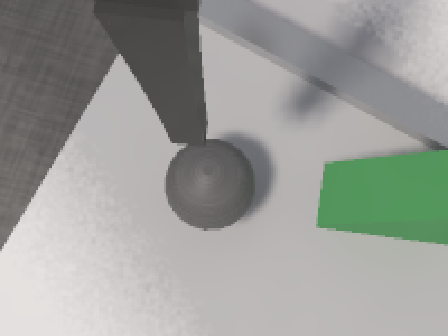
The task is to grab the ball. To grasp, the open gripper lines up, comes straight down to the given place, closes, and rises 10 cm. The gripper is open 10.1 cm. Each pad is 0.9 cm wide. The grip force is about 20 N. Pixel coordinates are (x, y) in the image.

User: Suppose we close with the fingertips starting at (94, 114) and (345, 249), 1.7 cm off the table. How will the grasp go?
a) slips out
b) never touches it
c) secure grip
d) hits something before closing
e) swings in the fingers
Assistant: c
